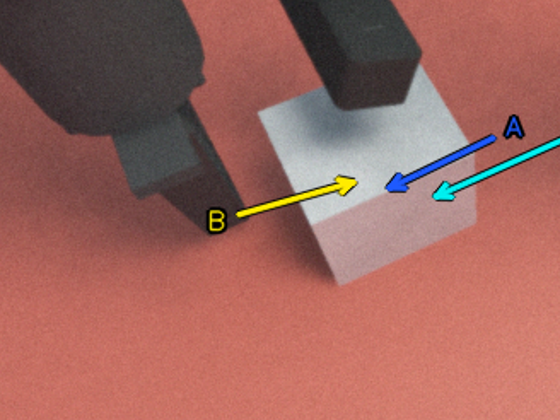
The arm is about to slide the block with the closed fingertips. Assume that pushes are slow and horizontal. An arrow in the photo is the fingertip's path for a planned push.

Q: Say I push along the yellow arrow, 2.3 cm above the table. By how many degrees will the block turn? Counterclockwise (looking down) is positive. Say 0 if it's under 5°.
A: 0
